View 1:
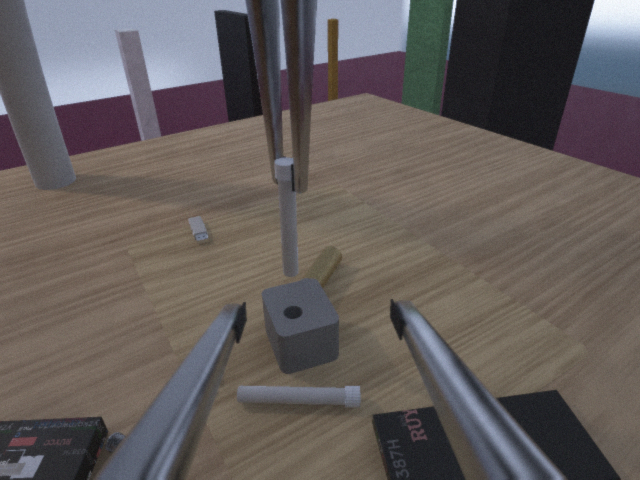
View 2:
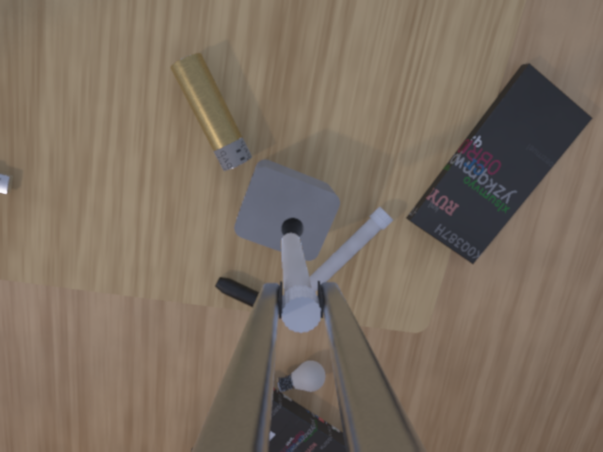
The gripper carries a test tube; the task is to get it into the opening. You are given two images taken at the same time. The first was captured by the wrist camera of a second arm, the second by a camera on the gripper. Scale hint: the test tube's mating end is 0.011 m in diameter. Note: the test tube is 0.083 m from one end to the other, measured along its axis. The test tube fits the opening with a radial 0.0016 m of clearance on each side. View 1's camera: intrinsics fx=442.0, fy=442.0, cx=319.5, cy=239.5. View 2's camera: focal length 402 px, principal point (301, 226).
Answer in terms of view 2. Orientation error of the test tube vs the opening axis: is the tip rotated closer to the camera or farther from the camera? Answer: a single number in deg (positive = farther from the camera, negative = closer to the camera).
1

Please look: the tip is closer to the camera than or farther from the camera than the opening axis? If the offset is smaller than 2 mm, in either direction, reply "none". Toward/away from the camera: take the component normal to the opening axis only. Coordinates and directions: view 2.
closer

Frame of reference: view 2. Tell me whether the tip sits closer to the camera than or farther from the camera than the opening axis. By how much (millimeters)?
closer, 3 mm

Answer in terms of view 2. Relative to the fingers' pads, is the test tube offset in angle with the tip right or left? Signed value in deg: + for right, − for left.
-3

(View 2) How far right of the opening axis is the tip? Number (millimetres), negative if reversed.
-2
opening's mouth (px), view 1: (293, 312)
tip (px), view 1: (290, 272)
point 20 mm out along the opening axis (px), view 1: (291, 291)
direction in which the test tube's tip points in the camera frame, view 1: [0.00, 0.85, 0.53]
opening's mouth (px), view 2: (292, 228)
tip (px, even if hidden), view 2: (290, 242)
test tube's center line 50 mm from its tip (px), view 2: (296, 277)
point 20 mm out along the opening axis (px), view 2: (294, 238)
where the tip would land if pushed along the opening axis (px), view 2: (288, 225)
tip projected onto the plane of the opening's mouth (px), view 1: (293, 309)
